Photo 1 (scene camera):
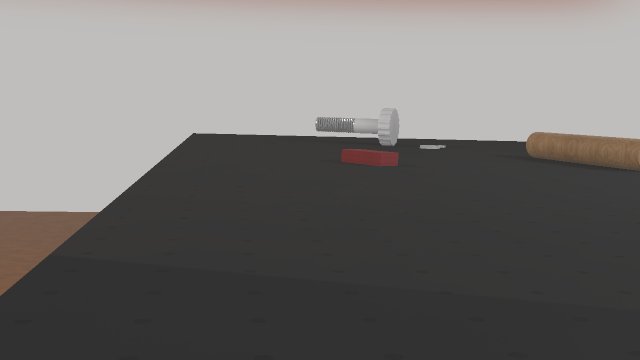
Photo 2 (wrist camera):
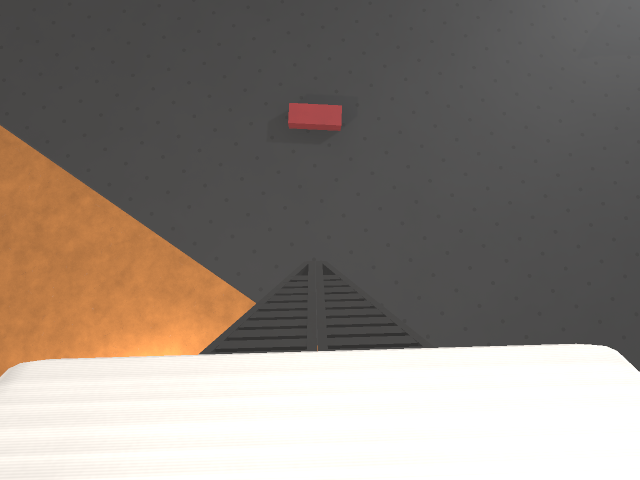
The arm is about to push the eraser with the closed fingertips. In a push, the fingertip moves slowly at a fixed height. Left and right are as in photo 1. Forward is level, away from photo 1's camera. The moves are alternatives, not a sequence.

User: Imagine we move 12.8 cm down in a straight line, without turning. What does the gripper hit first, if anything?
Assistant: Nothing

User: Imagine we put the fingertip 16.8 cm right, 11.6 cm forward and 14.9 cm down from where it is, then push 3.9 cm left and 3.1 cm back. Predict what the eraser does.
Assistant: It slides, and turns clockwise by about 40° (seen from above).
